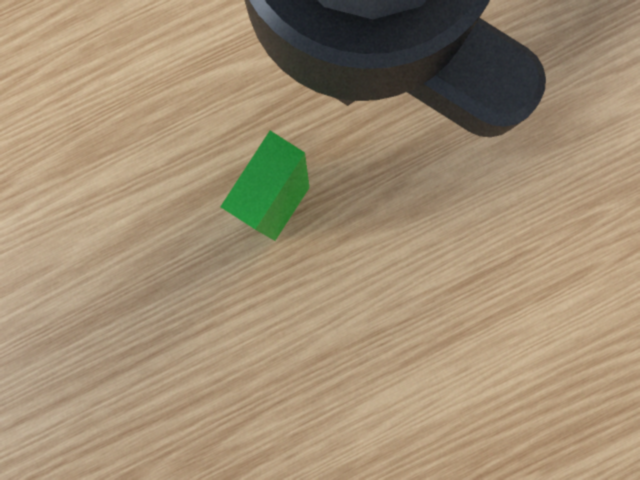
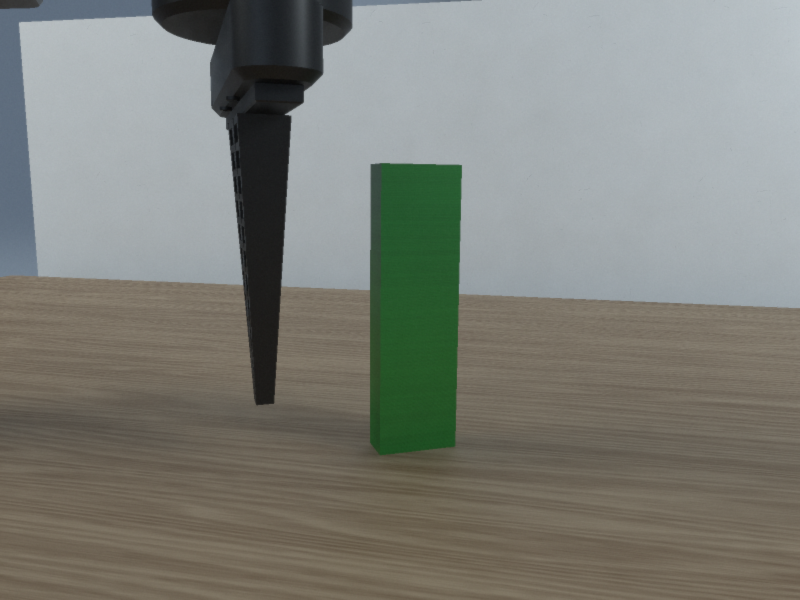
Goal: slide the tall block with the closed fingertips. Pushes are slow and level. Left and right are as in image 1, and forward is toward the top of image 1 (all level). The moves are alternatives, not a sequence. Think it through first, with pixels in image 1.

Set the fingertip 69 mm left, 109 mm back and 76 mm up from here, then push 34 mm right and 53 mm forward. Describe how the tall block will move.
Center of mass: (273, 195)
Path: (182, 316) to (266, 186)
The push is 102 mm up, and the edge of the base is 18 mm past the center of mass.
Tipping takes table friction over about 0.2, and most tables have more.
Answer: It starts to tip over.

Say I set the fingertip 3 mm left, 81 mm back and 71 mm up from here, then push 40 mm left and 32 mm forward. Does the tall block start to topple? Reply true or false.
Center of mass: (273, 195)
Path: (344, 249) to (247, 171)
The push is 97 mm up, and the edge of the base is 8 mm past the center of mass.
Tipping takes table friction over about 0.1, and most tables have more.
Answer: true

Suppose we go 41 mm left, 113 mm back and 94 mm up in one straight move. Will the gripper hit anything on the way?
Path of the gripper's tip: (345, 96) to (248, 330)
Height above the table: 26 mm to 120 mm
After 54 mm, a finger hits the tall block at (276, 135).
Answer: Yes
